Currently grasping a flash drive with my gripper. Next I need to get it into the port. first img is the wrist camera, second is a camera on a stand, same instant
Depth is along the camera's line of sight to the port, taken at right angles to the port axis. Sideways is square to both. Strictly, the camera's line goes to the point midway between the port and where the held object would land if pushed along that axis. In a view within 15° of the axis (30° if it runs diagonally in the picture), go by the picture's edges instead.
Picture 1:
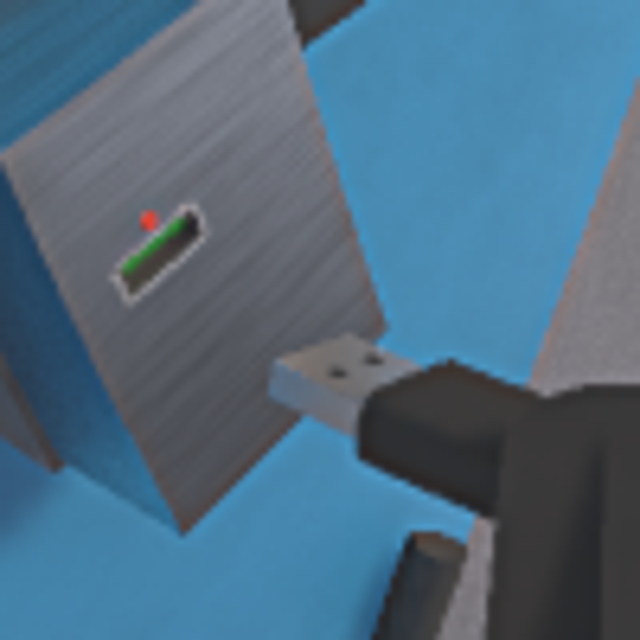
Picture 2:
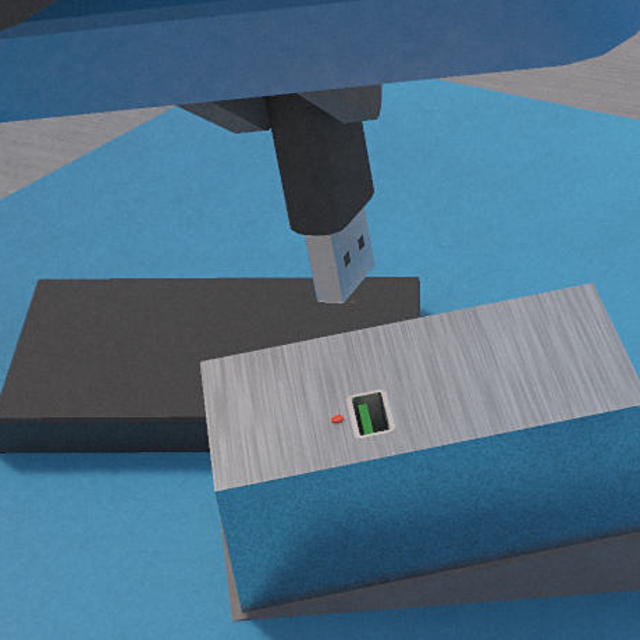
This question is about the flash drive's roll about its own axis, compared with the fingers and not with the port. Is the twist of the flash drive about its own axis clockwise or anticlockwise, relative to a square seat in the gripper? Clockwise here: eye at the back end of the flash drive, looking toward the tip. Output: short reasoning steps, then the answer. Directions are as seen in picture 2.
Across its tip, its midline runs from (333, 283) to (360, 285)
Square in the fingers, that would run from (331, 285) to (361, 282)
So it's rolled about 17° clockwise
Answer: Clockwise

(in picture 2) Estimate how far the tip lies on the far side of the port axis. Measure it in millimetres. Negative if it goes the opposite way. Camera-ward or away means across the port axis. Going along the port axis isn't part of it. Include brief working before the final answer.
Picture 2: tip at (346, 284), port at (370, 413)
Picture 1: tip at (308, 364), port at (161, 252)
Let g be the gap along the axis, d the offset away from picture 2's camera, and s the offset to the right in picture 2
s ≈ 0.0 mm
In picture 2 it looks 19.6 mm out along the axis: 0.87 g + 0.49 d = 19.6
In picture 1 it looks 3.9 mm across the axis (down is positive): -0.85 d + 0.52 s = 3.9
Solving: g = 25.1 mm, d = -4.6 mm
Answer: -4.6

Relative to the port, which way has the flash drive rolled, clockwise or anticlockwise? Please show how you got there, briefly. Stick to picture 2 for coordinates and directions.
Across its tip, its midline runs from (333, 283) to (360, 285)
Matched to the port, that would run from (331, 287) to (361, 281)
So it's rolled about 30° clockwise
Answer: Clockwise
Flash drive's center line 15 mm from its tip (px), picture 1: (430, 419)
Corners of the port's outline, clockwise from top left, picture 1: (117, 270), (191, 206), (202, 235), (130, 299)
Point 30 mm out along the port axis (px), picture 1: (374, 354)
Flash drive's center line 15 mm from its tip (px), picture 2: (329, 193)
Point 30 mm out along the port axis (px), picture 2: (338, 241)
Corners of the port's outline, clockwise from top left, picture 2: (351, 398), (381, 392), (390, 429), (360, 436)
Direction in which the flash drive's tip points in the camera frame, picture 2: [0.16, 0.89, 0.43]
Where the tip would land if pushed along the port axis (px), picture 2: (373, 427)
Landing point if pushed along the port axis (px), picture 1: (133, 275)

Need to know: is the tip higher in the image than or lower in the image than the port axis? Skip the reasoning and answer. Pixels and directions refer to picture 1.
Lower

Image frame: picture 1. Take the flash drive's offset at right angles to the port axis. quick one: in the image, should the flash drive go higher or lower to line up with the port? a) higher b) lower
a
